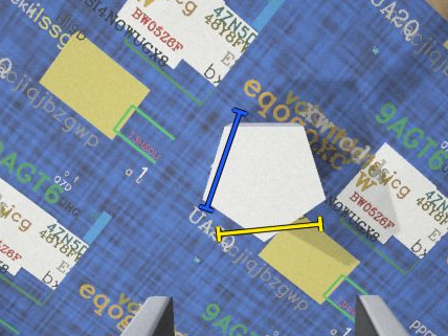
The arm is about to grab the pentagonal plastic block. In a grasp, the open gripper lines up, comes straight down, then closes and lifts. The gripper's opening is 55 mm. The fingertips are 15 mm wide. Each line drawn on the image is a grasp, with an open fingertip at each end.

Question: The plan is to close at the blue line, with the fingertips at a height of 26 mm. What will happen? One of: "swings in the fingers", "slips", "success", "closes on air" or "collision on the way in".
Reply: success
